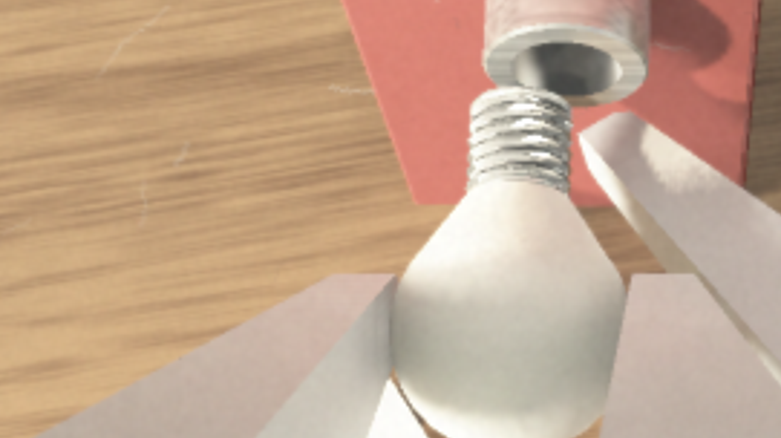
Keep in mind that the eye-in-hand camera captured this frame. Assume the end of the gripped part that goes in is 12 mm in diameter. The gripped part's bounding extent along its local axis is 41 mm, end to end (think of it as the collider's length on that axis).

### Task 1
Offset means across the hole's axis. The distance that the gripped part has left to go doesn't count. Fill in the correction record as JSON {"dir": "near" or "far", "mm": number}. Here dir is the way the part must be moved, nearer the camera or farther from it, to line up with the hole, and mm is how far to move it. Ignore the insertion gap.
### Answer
{"dir": "near", "mm": 5.5}
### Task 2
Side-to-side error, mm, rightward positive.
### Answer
-4.8 mm
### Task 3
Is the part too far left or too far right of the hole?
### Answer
left
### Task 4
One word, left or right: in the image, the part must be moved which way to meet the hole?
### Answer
right
